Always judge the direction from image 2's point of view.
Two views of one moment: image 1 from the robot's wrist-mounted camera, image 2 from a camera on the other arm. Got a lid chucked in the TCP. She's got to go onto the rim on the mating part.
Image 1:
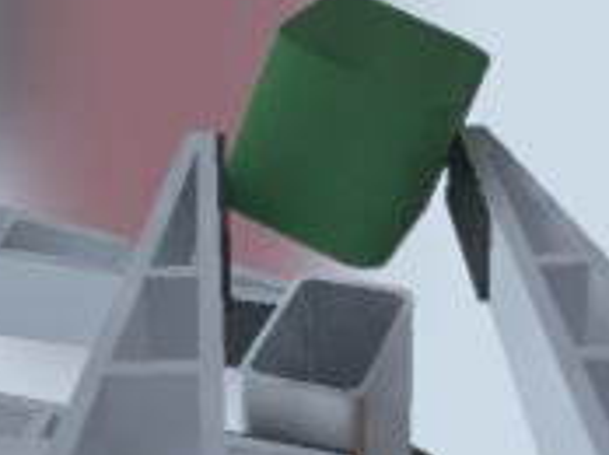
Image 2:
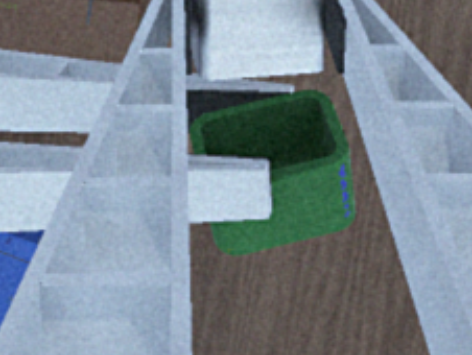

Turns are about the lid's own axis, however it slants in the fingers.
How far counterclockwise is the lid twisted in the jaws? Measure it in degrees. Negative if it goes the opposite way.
22
